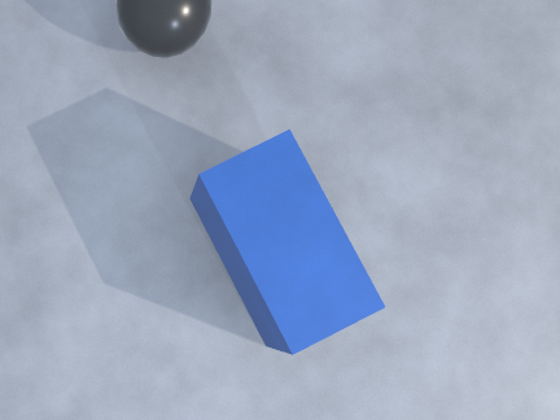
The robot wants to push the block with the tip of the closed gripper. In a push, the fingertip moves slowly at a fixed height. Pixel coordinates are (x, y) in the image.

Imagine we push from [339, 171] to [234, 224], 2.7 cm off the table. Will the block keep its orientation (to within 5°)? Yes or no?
No
